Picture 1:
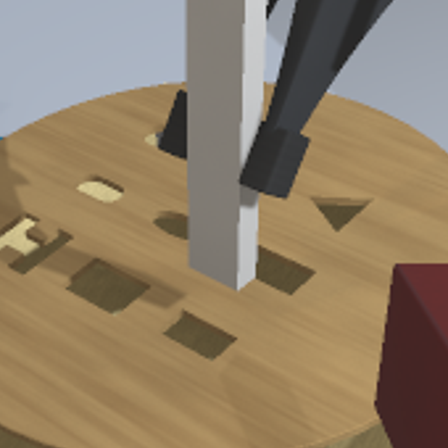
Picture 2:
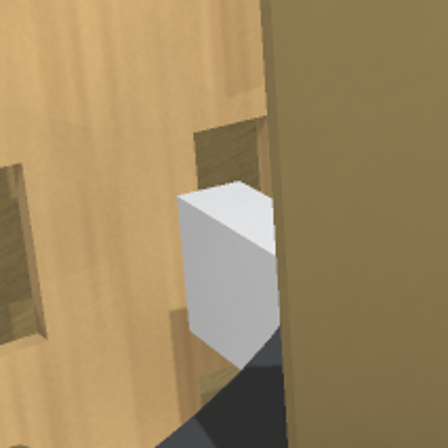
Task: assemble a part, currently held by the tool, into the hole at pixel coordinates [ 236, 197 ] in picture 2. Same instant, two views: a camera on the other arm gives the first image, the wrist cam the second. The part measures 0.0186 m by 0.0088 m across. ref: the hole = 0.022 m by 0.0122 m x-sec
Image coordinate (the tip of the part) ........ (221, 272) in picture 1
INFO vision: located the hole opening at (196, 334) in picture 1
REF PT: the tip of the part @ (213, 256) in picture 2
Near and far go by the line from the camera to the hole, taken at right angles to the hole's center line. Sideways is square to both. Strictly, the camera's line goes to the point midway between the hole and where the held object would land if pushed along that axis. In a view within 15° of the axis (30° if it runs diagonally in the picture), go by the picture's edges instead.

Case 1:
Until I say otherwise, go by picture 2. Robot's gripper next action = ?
Tilt the part's tail end 3 degrees toward the top of the picture and 3 degrees further from the camera, pivoting on its leading end. Shift the part 8.4 mm toward the top of the picture and 10.6 mm further from the camera. Then push it straight in.

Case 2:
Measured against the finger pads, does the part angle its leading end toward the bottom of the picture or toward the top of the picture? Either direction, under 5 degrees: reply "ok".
ok
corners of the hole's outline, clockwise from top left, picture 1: (156, 331), (182, 309), (237, 338), (212, 361)
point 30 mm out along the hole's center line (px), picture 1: (191, 258)
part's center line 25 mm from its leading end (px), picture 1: (222, 201)
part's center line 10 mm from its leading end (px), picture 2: (252, 281)
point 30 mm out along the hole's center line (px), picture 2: (367, 258)
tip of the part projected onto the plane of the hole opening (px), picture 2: (153, 224)
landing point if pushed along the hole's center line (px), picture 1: (223, 309)

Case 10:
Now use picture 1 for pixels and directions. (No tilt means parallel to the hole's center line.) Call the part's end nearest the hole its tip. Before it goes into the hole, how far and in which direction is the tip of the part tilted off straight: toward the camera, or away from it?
3° toward the camera

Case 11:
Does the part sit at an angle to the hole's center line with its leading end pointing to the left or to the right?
left
